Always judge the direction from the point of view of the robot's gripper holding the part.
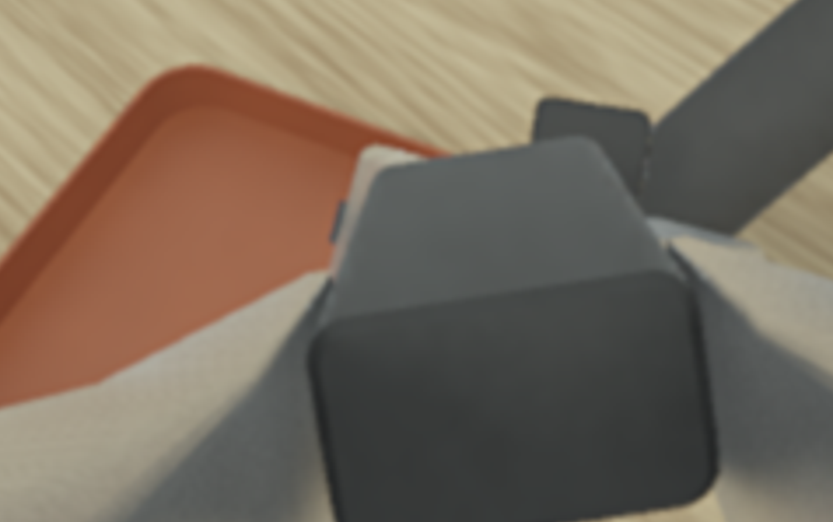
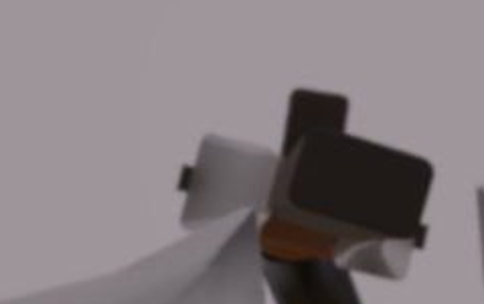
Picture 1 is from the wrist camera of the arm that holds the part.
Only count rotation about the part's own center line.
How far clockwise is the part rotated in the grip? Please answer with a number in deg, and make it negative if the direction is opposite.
-3
